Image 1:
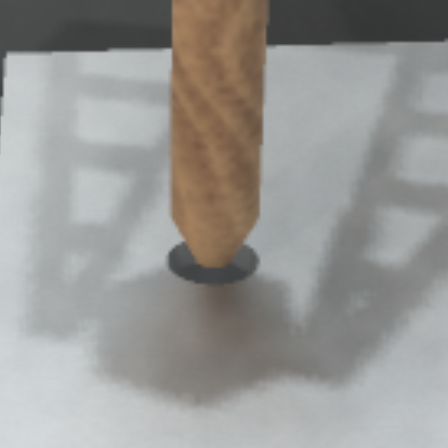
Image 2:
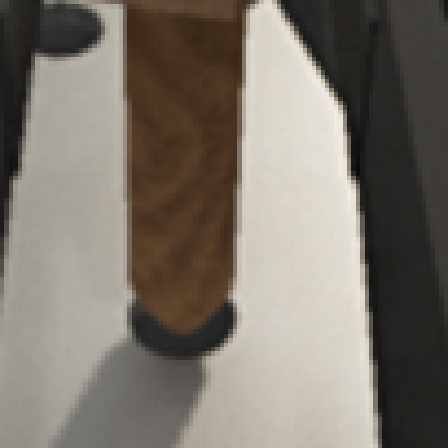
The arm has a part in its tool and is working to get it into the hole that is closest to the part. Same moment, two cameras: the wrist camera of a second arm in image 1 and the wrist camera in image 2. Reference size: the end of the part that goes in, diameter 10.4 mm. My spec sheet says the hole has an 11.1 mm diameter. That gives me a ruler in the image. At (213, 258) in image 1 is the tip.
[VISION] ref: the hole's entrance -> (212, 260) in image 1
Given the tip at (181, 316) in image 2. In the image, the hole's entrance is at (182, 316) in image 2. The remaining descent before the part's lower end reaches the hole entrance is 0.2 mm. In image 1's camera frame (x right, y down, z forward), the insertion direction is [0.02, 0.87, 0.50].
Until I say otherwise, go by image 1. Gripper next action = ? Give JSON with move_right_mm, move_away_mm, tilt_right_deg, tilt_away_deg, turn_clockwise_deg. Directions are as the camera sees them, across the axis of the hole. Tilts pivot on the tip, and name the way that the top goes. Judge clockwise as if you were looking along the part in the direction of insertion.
{"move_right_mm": -0.1, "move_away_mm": -0.1, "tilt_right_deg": 0, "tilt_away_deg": 0, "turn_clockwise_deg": 0}
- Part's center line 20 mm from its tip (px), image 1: (217, 108)
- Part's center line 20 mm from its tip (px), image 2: (183, 180)
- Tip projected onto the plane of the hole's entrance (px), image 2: (181, 317)
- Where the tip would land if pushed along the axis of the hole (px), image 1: (213, 259)
